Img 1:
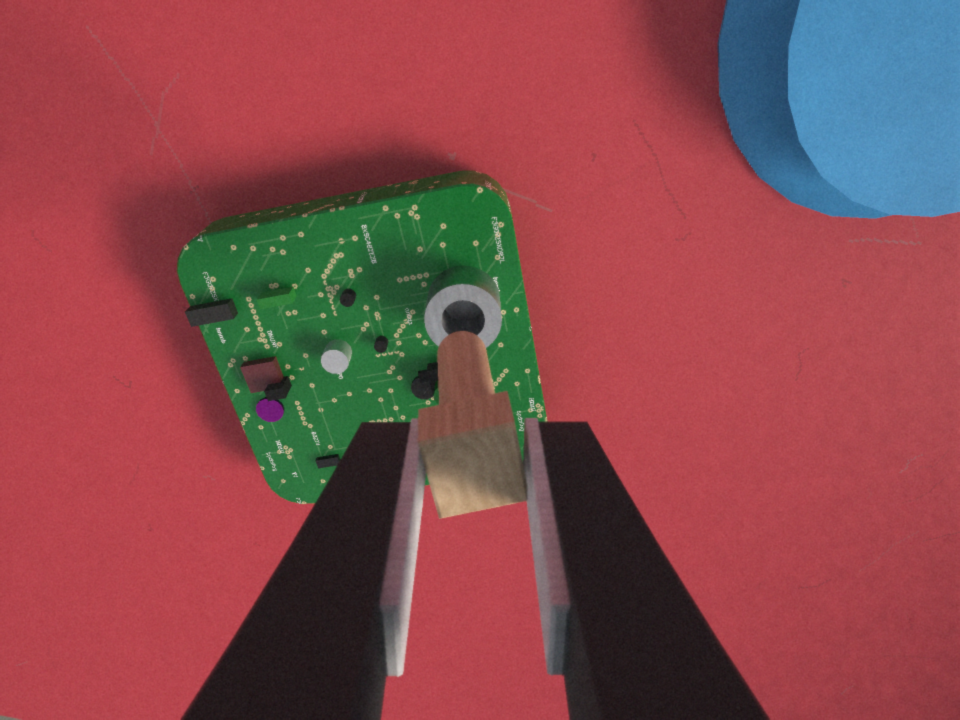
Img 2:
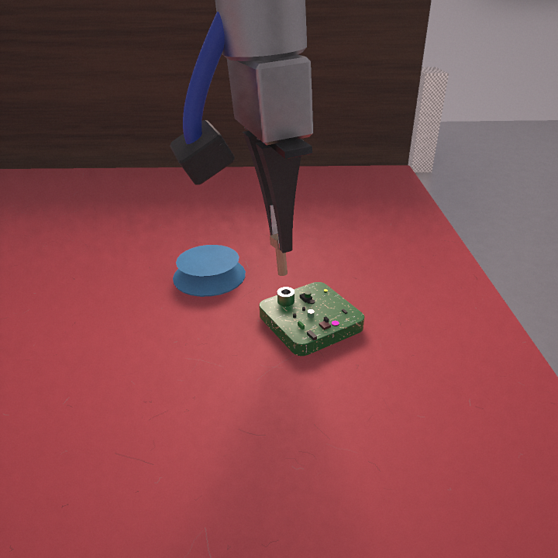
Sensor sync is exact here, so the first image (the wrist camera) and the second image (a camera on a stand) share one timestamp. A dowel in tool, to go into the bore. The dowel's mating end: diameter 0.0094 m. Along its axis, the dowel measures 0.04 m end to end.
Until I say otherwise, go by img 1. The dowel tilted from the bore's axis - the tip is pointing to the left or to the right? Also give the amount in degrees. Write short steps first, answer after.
Tip at x=461, y=353
30 mm back along its center line: x=471, y=435
If it were straight, that would be at x=458, y=445
The difference has a component of 12.2 px to the right
At about 6.62 px/mm, that's 12.2 / 6.62 = 1.8 mm
Its rear end leans asin(1.8 / 30) = 3° that way, so its tip points to the left
=> 3° left
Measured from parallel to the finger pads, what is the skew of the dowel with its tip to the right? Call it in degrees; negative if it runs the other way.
-4
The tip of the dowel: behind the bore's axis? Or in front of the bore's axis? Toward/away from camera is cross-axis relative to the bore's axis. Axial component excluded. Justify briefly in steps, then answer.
Img 1: tip at x=461, y=353, bore at x=463, y=320
Img 2: tip at x=282, y=273, bore at x=285, y=291
Let g be the gap along the axis, d the offset away from img 1's camera, and s the offset to the right in img 1
s ≈ 0.0 mm
In img 1 it looks 6.4 mm out along the axis: 0.42 g + 0.91 d = 6.4
In img 2 it looks 17.6 mm out along the axis: 0.83 g + 0.17 d + 0.53 s = 17.6
Solving: g = 21.8 mm, d = -3.0 mm
=> in front
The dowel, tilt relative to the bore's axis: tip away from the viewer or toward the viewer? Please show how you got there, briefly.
If it were straight, the dowel would be seen about 28° from end-on
It's seen about 25° from end-on
Its rear end leans 28 - 25 = 3° toward the viewer, so its tip points away from the viewer
=> away
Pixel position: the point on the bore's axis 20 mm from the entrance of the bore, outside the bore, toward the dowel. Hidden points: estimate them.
x=461, y=363
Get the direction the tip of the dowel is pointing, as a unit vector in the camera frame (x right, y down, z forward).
[-0.07, -0.42, 0.90]
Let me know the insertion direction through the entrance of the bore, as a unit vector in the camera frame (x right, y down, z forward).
[-0.01, -0.47, 0.88]
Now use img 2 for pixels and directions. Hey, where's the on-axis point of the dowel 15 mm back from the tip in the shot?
x=281, y=259
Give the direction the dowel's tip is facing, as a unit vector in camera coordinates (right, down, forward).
[0.09, 0.86, 0.50]
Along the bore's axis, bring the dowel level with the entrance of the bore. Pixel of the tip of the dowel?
x=282, y=292
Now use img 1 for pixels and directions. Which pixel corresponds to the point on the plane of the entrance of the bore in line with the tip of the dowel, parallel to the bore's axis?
x=463, y=307
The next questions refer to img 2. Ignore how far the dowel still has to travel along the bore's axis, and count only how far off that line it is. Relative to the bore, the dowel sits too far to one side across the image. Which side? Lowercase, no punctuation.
left
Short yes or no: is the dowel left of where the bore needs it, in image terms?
Yes
